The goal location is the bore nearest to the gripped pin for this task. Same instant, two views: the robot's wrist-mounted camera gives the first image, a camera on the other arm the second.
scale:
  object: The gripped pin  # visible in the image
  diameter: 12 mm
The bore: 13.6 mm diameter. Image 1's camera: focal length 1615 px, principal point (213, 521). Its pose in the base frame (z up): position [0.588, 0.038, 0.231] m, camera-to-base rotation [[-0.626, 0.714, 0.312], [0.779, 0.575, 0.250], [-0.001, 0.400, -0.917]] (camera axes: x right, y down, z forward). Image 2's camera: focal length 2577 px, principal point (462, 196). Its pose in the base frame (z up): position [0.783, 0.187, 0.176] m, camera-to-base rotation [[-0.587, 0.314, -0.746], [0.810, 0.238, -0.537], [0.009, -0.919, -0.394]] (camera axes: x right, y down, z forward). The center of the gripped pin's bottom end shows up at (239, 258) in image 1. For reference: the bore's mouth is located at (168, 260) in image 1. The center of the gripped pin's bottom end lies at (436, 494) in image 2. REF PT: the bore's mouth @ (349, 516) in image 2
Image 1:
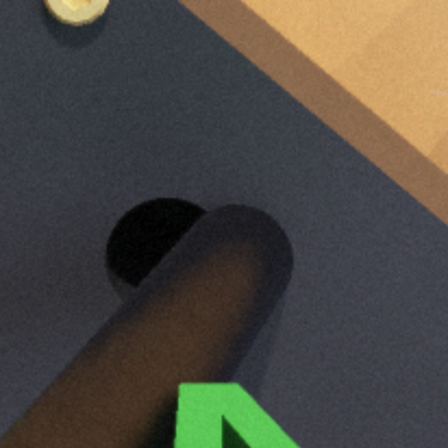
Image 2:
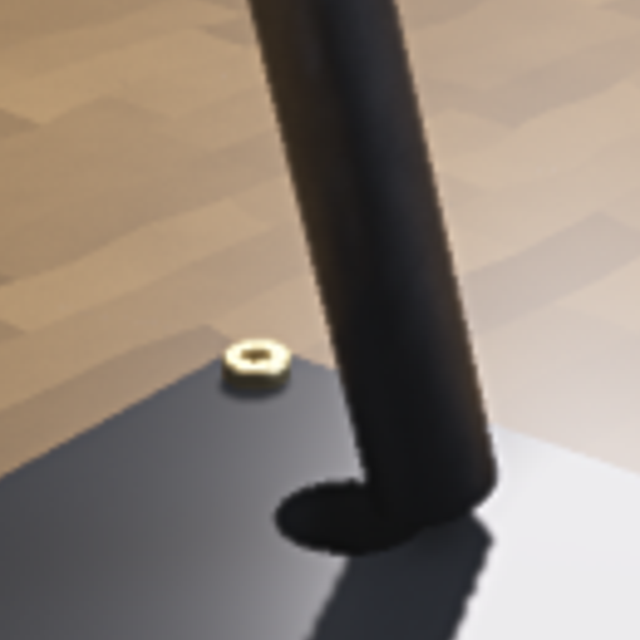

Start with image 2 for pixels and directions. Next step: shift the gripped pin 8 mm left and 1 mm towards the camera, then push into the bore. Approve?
No. Tilt the gripped pin's rear end 12° right, pivoting on its tip. Then make that move, and guide it straight in.
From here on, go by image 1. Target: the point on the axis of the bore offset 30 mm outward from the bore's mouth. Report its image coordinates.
(159, 342)
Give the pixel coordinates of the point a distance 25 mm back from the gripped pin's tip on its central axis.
(189, 325)
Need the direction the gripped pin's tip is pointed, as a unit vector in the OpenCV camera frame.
[0.20, -0.40, 0.89]
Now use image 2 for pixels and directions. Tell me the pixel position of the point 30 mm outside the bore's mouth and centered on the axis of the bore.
(347, 207)
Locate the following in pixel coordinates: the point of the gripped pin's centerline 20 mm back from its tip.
(390, 297)
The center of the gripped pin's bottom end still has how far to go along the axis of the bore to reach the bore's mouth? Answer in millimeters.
2 mm
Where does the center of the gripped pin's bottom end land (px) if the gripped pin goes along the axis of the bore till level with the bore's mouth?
(435, 511)
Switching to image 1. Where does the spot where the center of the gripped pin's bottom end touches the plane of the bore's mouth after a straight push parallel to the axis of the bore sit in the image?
(239, 254)
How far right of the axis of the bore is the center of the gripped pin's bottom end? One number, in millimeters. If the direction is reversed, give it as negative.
8
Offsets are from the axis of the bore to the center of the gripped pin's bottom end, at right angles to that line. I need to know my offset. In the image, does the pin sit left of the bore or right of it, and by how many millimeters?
Right of it, 8 mm
